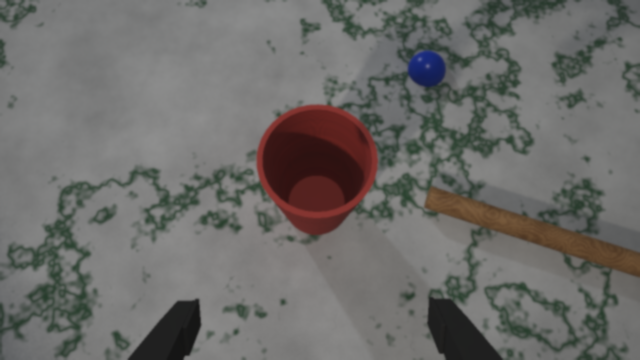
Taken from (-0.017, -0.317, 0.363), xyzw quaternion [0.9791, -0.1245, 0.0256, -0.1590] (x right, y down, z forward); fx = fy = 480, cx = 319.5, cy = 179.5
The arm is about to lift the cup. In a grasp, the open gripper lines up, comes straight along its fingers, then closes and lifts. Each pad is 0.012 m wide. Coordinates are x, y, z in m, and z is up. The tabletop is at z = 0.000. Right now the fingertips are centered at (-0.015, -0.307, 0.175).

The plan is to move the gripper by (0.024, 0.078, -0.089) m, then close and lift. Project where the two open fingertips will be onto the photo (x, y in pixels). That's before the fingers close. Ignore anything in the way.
(249, 180) and (391, 180)

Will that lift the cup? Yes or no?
Yes
